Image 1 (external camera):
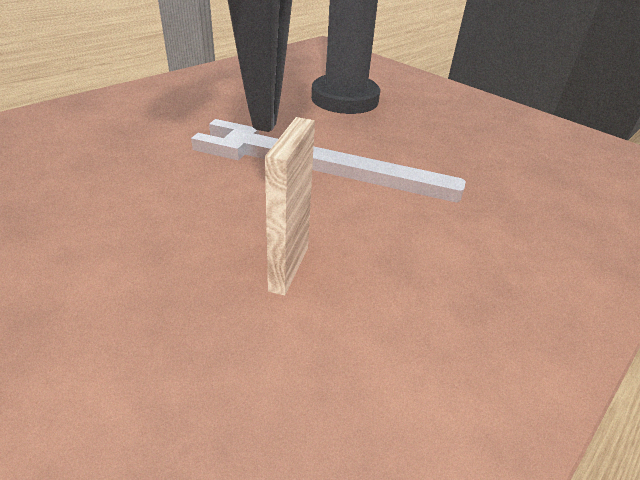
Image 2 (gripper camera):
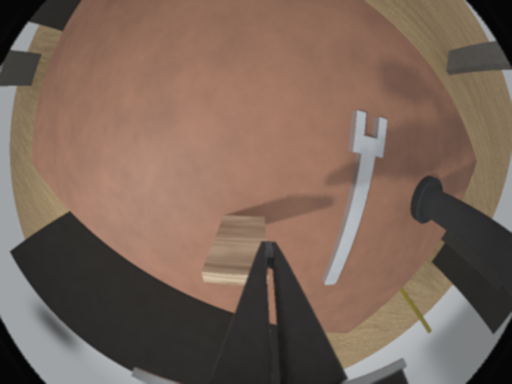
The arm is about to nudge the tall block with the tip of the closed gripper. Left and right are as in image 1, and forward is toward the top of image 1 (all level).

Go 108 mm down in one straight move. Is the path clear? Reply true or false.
false
